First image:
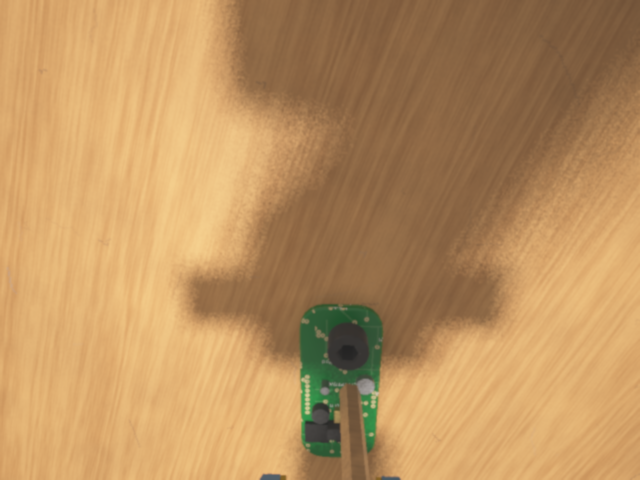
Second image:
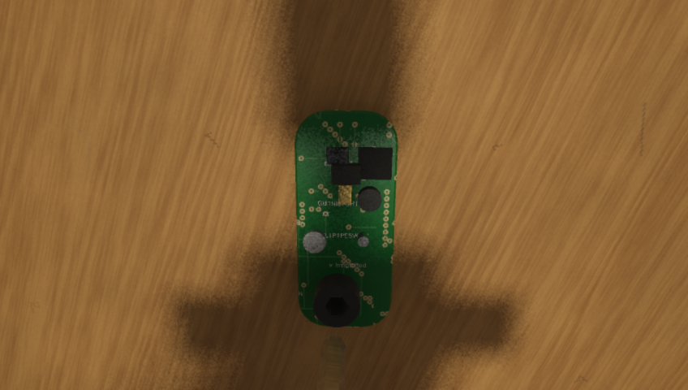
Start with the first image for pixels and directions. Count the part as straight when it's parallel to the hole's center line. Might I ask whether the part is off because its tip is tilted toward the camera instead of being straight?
No
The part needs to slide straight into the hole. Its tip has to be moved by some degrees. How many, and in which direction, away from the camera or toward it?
2 degrees, toward the camera.
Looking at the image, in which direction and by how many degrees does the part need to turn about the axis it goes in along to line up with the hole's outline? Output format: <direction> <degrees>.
counterclockwise 9
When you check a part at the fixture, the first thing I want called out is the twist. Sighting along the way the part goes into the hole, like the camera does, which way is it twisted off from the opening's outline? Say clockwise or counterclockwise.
clockwise
